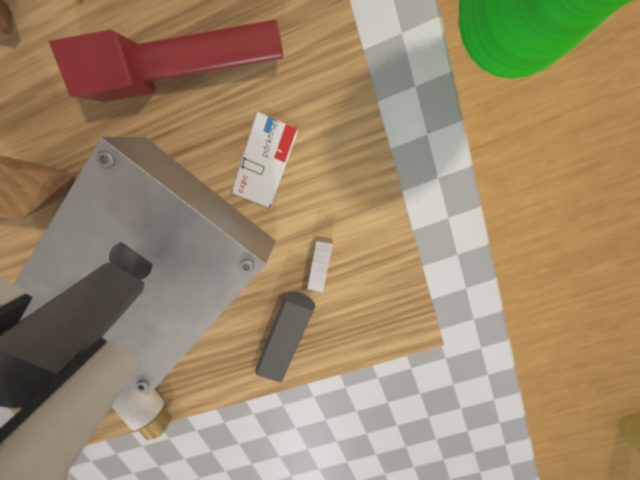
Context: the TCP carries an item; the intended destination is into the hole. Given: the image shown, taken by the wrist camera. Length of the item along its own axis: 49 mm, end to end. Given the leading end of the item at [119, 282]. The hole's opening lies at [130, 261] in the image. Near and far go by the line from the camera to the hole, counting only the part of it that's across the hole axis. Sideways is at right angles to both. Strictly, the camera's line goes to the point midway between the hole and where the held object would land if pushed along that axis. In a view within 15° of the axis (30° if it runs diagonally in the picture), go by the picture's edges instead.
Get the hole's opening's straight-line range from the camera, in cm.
14.6 cm
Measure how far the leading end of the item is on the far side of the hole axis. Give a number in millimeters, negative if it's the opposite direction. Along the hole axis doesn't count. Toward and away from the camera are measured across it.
-1.7
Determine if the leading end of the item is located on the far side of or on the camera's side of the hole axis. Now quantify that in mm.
Camera's side, 1.7 mm
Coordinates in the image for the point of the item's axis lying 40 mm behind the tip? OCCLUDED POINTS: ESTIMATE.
[43, 349]
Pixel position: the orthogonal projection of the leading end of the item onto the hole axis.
[108, 275]
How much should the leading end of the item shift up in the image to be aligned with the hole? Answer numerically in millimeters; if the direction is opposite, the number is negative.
4.1
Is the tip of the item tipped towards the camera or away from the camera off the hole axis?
Away
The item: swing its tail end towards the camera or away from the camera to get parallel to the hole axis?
Away
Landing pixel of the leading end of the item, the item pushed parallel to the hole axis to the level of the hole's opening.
[140, 267]
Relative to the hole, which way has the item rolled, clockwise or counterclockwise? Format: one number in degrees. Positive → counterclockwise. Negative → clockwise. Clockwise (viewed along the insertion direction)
2
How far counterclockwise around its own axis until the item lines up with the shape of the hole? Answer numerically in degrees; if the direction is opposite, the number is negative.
-2
